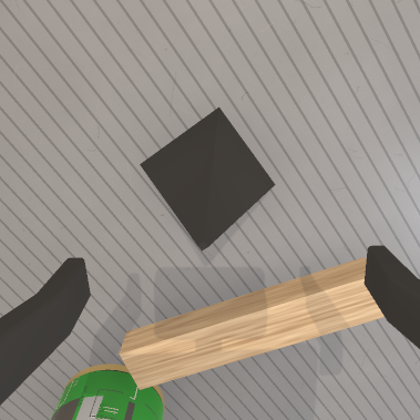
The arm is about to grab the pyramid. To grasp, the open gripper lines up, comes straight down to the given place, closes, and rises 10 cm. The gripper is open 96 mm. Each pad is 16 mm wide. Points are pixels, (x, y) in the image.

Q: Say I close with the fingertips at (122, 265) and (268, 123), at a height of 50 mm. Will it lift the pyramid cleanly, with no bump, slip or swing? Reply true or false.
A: true
